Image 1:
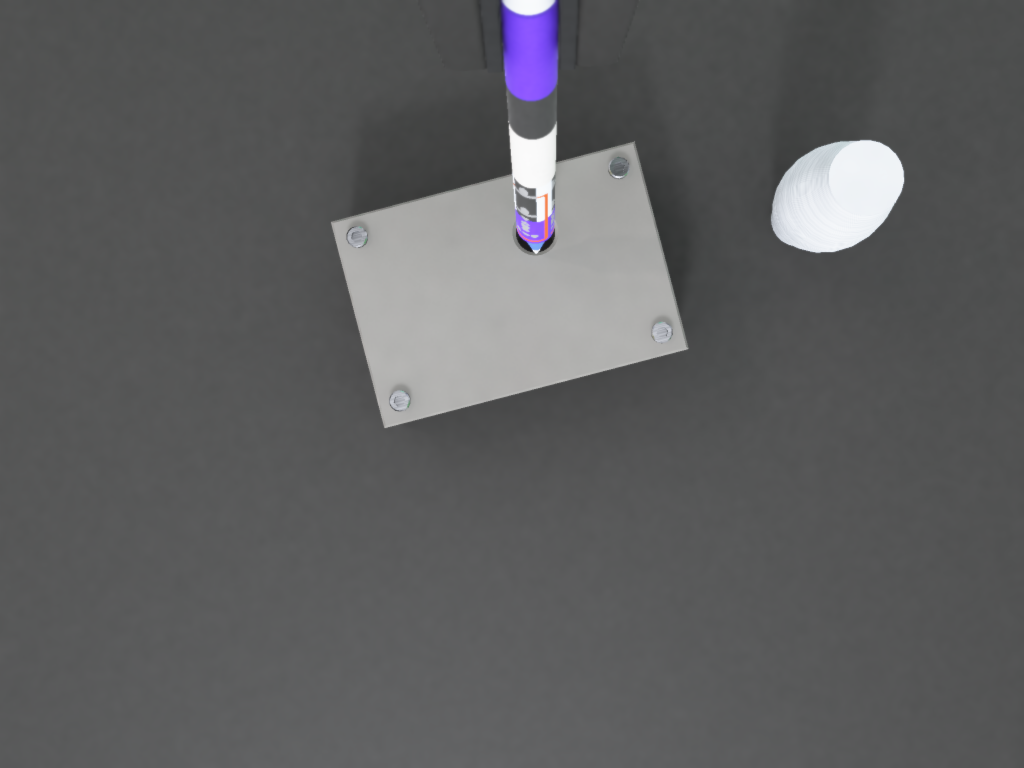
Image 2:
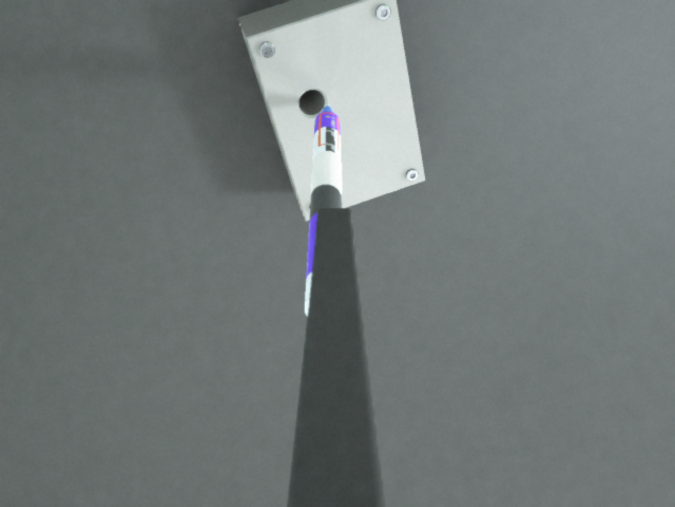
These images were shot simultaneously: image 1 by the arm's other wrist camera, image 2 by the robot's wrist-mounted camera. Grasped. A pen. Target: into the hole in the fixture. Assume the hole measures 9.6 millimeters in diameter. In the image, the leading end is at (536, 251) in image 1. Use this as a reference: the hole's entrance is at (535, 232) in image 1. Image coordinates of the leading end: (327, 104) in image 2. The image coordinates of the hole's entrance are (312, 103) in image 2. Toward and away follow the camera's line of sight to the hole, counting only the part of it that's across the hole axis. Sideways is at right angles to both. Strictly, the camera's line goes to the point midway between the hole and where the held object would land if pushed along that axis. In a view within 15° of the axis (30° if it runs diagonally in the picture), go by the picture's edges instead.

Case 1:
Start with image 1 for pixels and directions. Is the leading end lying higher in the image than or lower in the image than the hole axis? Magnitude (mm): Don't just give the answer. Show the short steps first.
Leading end at (536, 251), hole at (535, 232)
Gap along the axis ≈ 2.5 mm
Pushed straight in, it lands at (536, 253)
Its miss has a component of 20.7 px down in the image
Scale that way ≈ 4.11 px/mm
Offset = 20.7 / 4.11 = 5.0 mm
Answer: Lower, 5.0 mm
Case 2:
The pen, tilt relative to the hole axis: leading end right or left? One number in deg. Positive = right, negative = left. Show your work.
Leading end at (536, 251)
50 mm back along its center line: (533, 155)
If it were straight, that would be at (538, 216)
The difference has a component of 4.5 px left
At about 5.24 px/mm, that's 4.5 / 5.24 = 0.9 mm
Its rear end leans asin(0.9 / 50) = 1° that way, so its leading end points right
Answer: 1
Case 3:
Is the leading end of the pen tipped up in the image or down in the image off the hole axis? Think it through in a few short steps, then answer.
Leading end at (536, 251)
50 mm back along its center line: (533, 155)
If it were straight, that would be at (538, 216)
The difference has a component of 62.5 px up in the image
At about 5.24 px/mm, that's 62.5 / 5.24 = 11.9 mm
Its rear end leans asin(11.9 / 50) = 14° that way, so its leading end points down in the image
Answer: Down
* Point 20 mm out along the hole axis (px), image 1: (536, 218)
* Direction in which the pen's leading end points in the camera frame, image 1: [0.03, 0.24, 0.97]
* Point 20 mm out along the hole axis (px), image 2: (325, 125)
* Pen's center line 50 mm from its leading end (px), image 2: (326, 172)
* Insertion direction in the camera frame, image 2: [-0.25, -0.57, 0.79]
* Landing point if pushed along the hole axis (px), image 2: (325, 102)
